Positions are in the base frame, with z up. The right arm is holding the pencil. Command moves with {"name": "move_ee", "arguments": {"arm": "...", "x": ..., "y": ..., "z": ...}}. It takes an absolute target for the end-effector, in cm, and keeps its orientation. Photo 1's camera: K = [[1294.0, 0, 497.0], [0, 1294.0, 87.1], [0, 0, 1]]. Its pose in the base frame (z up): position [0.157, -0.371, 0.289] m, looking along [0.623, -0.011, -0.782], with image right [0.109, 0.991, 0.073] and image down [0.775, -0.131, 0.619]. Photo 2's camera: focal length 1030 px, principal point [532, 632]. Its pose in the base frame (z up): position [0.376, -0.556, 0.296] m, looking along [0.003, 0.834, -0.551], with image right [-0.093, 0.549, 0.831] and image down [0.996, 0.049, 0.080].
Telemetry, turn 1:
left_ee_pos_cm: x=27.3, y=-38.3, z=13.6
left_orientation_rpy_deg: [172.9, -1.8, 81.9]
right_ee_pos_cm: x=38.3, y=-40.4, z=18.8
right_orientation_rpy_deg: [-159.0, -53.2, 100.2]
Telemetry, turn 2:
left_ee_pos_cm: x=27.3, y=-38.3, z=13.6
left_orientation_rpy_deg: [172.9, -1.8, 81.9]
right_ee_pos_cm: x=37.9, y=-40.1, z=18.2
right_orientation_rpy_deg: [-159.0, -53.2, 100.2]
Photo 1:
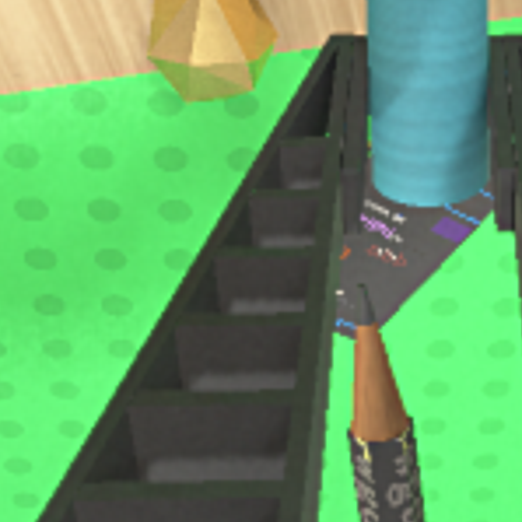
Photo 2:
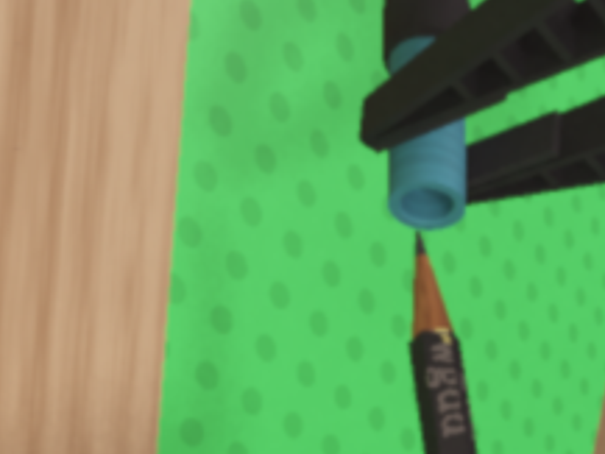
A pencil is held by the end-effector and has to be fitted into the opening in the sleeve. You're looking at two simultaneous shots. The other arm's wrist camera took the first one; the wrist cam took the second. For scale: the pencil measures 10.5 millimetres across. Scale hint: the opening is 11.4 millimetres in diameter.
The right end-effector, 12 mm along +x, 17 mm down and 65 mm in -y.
{"name": "move_ee", "arguments": {"arm": "right", "x": 39.1, "y": -46.6, "z": 16.5}}
